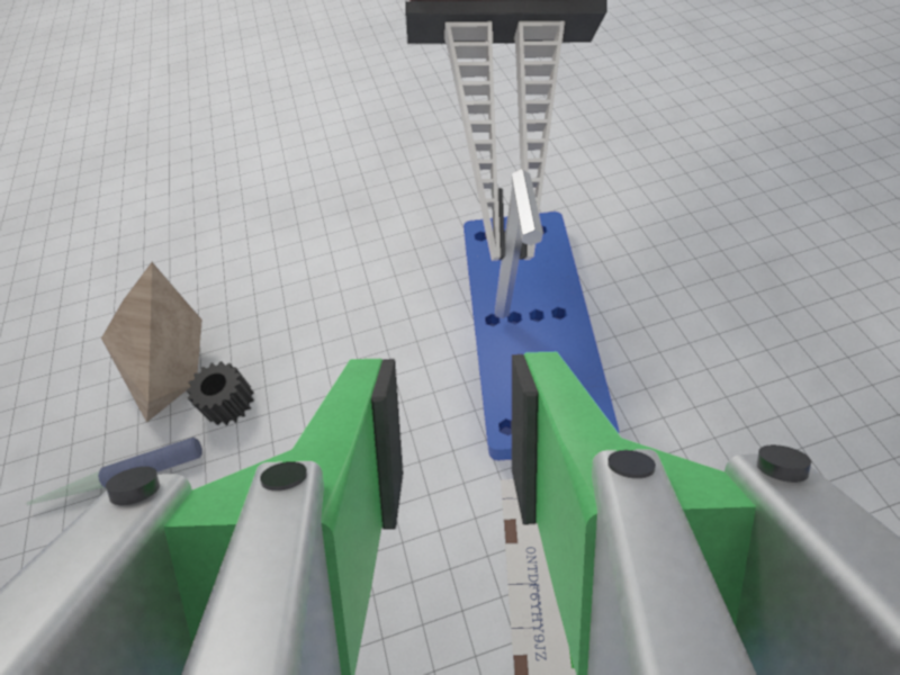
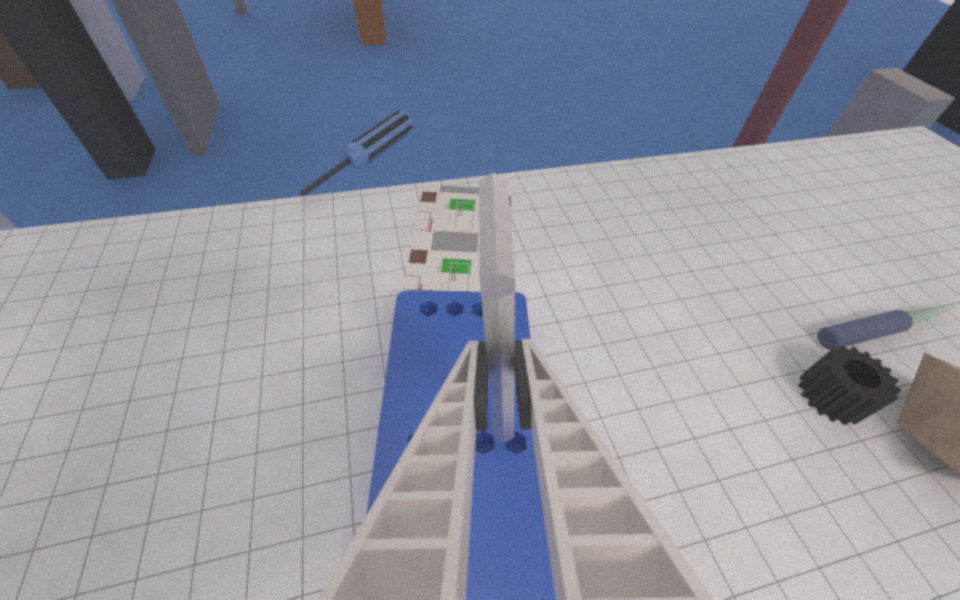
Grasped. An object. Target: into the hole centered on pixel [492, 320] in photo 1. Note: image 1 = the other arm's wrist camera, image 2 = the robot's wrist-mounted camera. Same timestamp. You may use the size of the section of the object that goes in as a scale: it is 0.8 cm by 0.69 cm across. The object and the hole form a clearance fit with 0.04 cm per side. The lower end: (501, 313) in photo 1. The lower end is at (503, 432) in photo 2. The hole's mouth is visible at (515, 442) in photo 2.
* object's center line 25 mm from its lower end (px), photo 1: (506, 280)
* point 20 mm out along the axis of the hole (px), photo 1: (491, 295)
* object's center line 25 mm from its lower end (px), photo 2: (502, 398)
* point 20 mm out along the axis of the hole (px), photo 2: (522, 418)
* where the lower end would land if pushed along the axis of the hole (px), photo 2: (502, 439)
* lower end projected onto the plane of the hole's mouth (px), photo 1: (501, 320)
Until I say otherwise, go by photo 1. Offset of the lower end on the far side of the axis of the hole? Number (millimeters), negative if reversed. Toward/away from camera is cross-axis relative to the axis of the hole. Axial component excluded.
-0.5
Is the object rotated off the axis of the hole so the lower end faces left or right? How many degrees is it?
5.7° left
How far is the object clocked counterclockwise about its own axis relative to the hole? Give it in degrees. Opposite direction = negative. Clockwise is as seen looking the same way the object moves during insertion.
-0.7
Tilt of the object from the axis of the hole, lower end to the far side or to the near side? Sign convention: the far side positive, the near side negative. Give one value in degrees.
-0.7
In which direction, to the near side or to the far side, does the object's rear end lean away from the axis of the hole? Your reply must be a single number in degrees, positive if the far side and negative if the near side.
0.7
